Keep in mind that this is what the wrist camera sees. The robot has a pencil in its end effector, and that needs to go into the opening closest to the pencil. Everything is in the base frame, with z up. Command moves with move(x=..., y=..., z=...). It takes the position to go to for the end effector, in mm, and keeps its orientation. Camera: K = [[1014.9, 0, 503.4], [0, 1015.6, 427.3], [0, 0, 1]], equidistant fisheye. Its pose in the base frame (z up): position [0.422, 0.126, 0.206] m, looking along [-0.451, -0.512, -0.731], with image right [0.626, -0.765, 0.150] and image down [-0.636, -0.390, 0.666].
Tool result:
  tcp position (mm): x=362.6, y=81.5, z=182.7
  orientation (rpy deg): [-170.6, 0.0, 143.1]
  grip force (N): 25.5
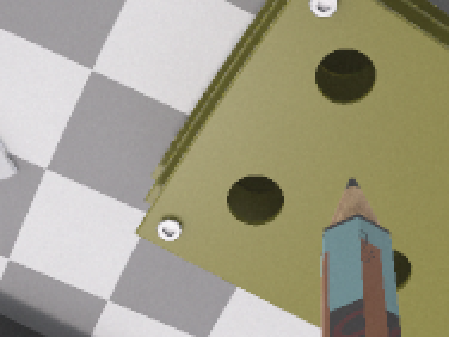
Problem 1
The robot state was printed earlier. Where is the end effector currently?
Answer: x=362.6, y=81.5, z=182.7
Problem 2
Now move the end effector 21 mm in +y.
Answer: move(x=362.6, y=102.5, z=182.7)
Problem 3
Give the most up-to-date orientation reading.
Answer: [-170.6, 0.0, 143.1]
